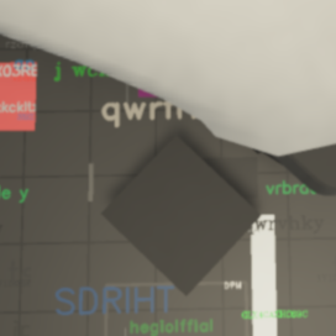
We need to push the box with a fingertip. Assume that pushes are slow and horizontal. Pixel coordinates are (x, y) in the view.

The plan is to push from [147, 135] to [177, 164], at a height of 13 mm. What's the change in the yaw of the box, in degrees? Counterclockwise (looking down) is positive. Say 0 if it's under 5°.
-8
